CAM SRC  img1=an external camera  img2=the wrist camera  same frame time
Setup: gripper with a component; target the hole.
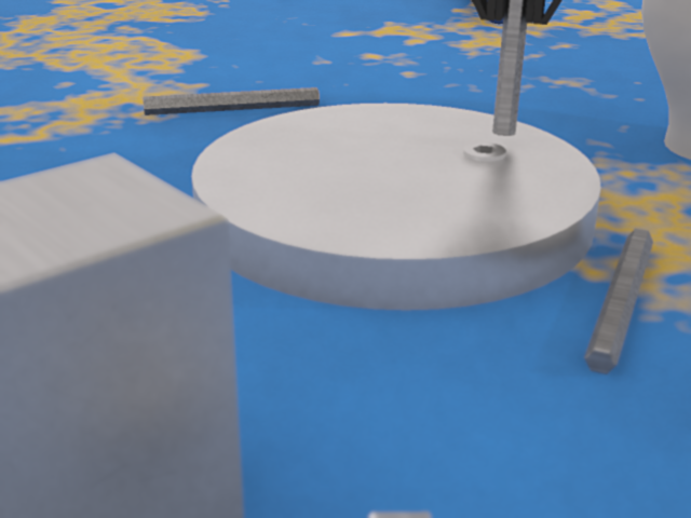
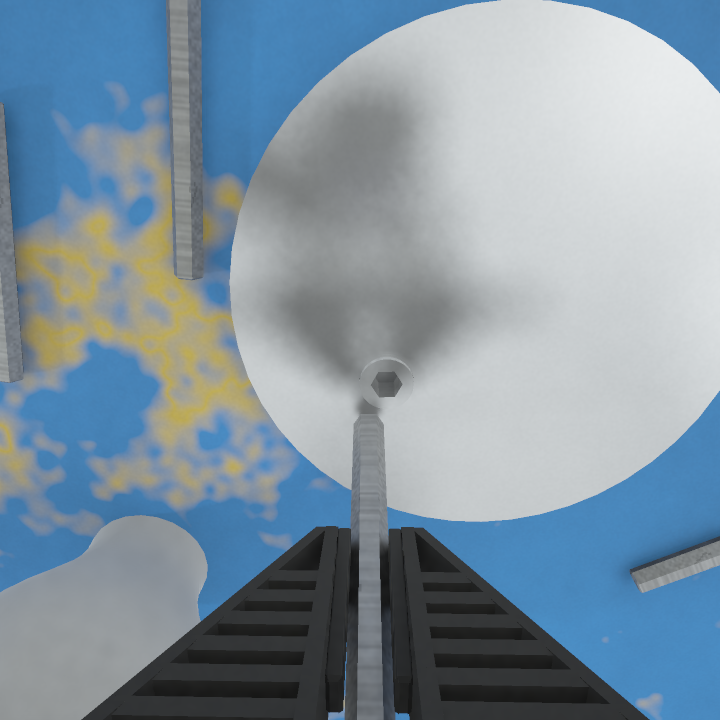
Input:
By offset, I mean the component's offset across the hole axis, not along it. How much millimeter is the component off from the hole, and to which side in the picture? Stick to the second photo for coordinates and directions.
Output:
4 mm to the left

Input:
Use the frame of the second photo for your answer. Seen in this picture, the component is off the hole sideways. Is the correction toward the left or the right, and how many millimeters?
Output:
Toward the right, 4 mm

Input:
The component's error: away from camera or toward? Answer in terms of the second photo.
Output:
Away from the camera.

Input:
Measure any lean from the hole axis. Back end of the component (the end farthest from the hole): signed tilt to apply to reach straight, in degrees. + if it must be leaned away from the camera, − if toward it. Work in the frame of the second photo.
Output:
-11°

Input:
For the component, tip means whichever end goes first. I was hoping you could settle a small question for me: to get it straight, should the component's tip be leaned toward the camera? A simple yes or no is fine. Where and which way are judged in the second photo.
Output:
No
